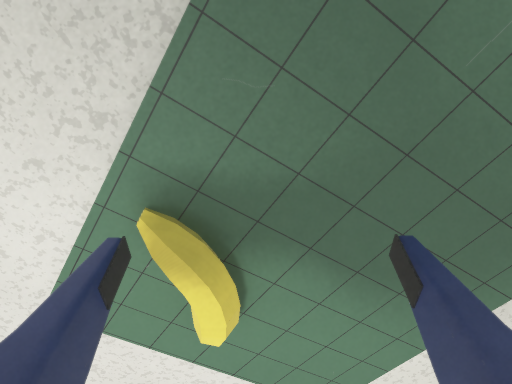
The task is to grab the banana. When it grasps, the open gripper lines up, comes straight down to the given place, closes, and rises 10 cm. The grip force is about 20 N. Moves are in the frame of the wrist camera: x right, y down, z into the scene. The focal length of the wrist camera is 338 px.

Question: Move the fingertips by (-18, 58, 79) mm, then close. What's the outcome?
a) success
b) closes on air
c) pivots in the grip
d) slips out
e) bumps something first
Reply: a
